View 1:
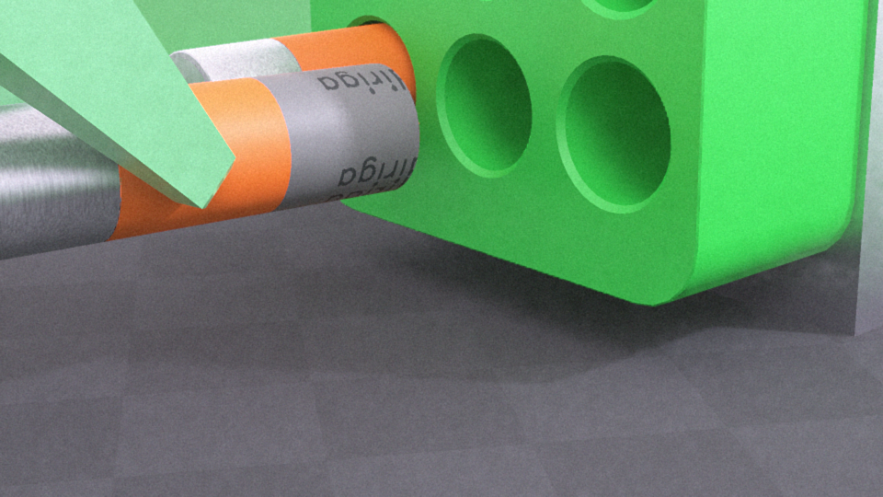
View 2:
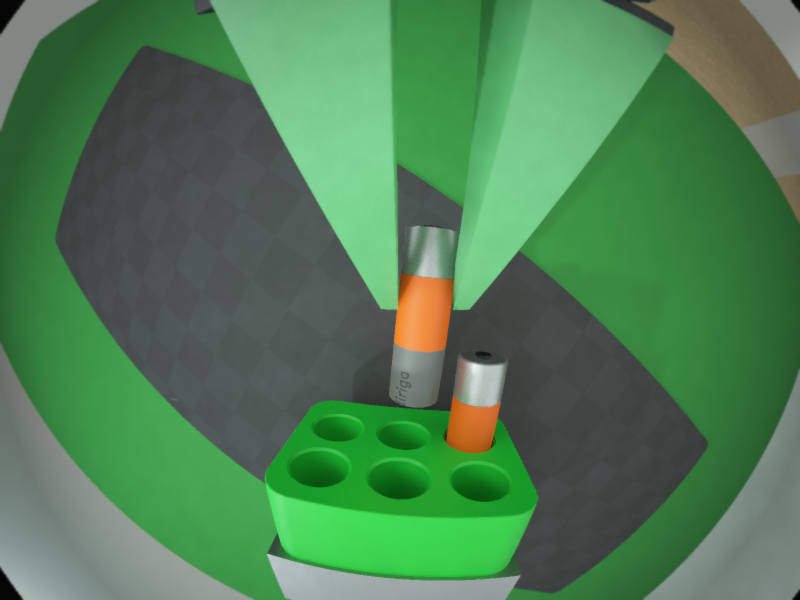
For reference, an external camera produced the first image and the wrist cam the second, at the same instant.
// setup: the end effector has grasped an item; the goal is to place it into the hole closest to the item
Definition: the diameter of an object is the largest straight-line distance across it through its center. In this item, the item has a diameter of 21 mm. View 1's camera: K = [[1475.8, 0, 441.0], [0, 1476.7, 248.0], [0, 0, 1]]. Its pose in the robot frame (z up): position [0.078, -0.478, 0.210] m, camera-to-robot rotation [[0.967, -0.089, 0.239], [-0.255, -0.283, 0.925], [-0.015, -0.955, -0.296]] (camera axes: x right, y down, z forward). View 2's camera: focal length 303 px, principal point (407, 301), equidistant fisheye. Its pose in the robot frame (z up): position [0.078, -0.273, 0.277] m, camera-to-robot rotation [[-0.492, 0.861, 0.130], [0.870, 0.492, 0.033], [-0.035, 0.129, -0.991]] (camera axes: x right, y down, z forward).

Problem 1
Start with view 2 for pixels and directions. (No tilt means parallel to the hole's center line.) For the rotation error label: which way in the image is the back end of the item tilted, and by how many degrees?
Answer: Right, 2°
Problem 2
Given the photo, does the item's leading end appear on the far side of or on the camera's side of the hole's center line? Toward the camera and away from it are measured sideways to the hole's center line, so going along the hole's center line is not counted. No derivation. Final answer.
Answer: Far side
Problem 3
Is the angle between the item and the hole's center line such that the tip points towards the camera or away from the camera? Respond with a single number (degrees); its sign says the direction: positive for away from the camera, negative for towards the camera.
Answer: 2
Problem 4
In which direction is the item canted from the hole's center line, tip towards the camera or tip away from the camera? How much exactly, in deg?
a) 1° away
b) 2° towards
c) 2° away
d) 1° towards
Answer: c
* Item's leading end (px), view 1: (382, 127)
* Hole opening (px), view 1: (482, 106)
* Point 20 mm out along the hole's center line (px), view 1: (389, 123)
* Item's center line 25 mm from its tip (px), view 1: (250, 146)
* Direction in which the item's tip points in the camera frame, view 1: [0.79, -0.17, 0.60]
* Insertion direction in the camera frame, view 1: [0.77, -0.20, 0.61]
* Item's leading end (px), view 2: (413, 396)
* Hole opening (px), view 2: (403, 434)
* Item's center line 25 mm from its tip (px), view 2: (420, 341)
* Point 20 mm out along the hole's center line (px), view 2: (406, 395)
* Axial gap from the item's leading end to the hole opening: 19 mm
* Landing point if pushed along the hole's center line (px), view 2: (409, 433)
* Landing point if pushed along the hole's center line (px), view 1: (471, 110)
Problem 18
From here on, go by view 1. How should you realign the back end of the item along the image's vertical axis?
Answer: Tilt it down
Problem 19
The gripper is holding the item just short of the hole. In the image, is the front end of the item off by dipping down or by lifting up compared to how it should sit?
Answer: down
